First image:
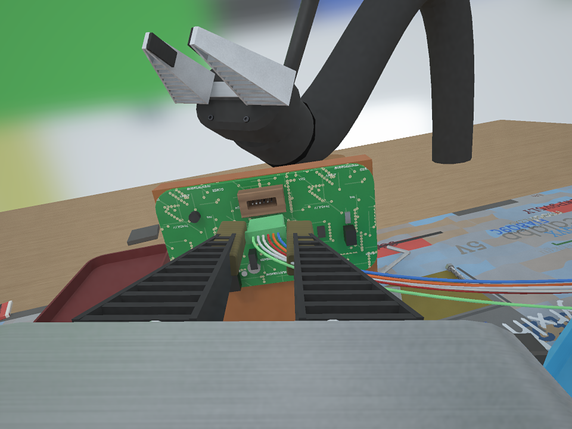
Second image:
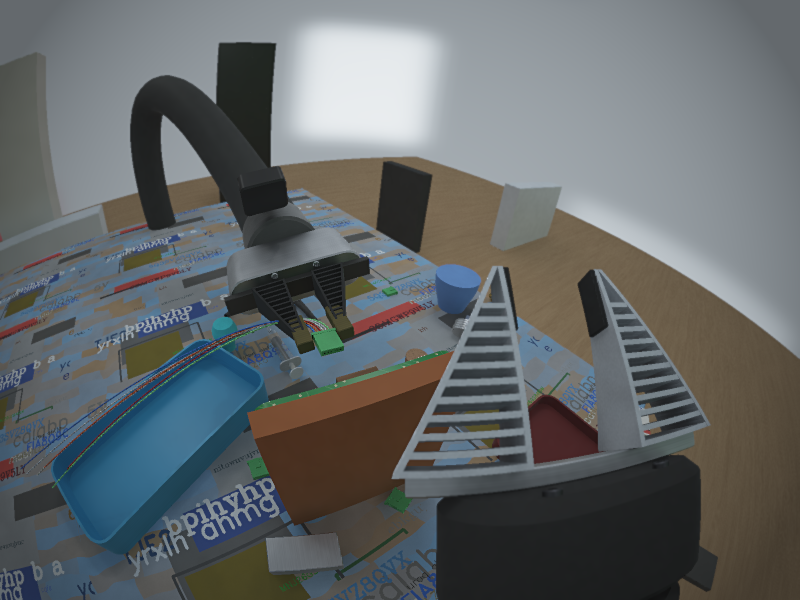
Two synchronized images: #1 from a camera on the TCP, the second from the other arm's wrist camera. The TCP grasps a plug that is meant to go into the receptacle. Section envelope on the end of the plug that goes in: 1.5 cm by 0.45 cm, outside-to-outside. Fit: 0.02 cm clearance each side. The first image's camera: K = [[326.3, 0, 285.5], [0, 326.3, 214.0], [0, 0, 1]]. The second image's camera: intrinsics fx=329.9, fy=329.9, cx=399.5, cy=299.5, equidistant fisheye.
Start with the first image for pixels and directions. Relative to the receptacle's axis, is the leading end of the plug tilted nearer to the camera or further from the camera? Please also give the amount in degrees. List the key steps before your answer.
If it were straight, the plug would be seen about 22° from end-on
It's seen about 19° from end-on
Its tail end leans 22 - 19 = 3° nearer to the camera, so its leading end points further from the camera
So: 3° further
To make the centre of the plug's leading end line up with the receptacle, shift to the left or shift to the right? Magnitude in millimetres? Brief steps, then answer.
Leading end at (267, 221), receptacle at (261, 203)
Gap along the axis ≈ 25.8 mm
Pushed straight in, it lands at (268, 202)
Its miss has a component of 6.9 px to the right
Scale that way ≈ 1.93 px/mm
Offset = 6.9 / 1.93 = 3.6 mm
So: 3.6 mm left
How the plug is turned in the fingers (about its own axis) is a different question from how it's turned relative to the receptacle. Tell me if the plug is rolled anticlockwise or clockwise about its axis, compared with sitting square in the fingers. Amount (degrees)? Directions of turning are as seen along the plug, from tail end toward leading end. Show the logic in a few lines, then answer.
Across its leading end, its midline runs from (250, 224) to (283, 218)
Square in the fingers, that would run from (250, 221) to (283, 221)
So it's rolled about 9° anticlockwise
So: 9° anticlockwise
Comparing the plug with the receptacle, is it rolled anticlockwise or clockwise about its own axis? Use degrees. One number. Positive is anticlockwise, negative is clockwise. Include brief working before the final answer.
Across its leading end, its midline runs from (250, 224) to (283, 218)
Matched to the receptacle, that would run from (250, 223) to (283, 218)
So it's rolled about 1° anticlockwise
So: 1
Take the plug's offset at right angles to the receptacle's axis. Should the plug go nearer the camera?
No
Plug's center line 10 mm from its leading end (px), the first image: (266, 229)
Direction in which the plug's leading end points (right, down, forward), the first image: [-0.02, -0.31, 0.95]
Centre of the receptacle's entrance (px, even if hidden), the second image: (355, 379)
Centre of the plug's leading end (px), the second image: (332, 351)
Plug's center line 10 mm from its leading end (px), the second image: (327, 340)
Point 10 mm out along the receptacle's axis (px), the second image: (348, 367)
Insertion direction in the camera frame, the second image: [0.49, 0.54, -0.69]
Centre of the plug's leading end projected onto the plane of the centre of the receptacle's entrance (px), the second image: (349, 381)
